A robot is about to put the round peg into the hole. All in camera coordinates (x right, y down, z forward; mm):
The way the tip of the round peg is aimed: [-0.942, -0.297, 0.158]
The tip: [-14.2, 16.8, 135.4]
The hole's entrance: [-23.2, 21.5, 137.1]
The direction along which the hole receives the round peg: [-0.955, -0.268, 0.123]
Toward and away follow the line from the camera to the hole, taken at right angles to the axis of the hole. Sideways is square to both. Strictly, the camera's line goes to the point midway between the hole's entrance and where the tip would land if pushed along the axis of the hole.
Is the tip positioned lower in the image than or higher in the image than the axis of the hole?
Higher
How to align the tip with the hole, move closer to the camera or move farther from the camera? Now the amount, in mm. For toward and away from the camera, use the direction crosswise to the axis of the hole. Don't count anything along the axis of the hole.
2.0 mm farther
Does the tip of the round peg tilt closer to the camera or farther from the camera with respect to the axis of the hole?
Farther
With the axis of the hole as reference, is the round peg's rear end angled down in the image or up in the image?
Down
